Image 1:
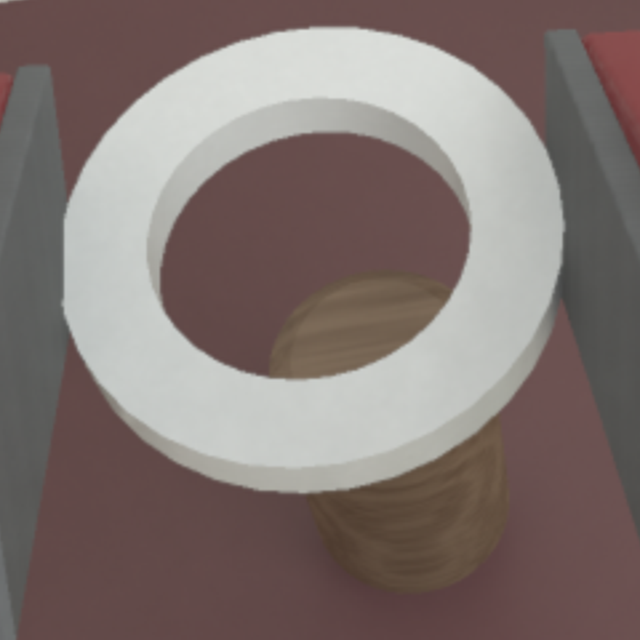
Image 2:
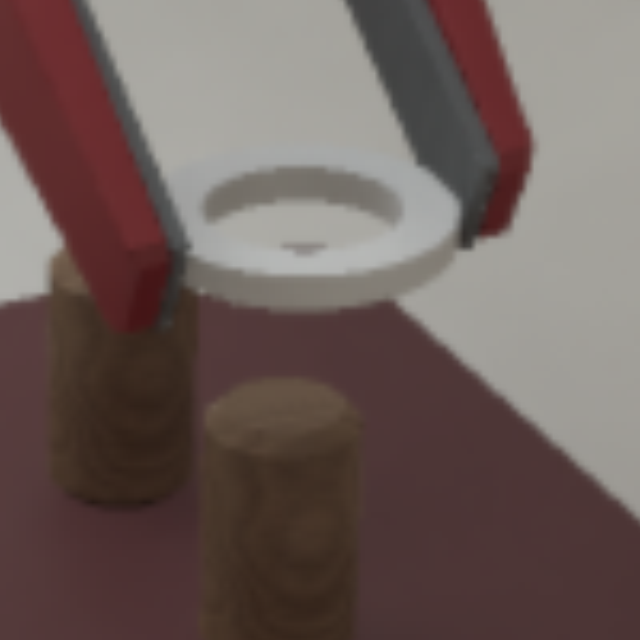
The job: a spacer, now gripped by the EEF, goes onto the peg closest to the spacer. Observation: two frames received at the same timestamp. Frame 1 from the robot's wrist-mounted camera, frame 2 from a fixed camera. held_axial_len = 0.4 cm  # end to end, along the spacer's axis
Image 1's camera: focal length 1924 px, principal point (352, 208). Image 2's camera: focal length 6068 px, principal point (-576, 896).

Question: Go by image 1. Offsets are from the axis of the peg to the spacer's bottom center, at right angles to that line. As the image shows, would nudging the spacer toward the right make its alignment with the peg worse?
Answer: No
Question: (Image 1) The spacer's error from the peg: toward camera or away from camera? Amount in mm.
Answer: Toward camera, 2 mm.
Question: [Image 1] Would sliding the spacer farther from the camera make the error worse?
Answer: No
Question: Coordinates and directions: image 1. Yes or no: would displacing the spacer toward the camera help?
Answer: No
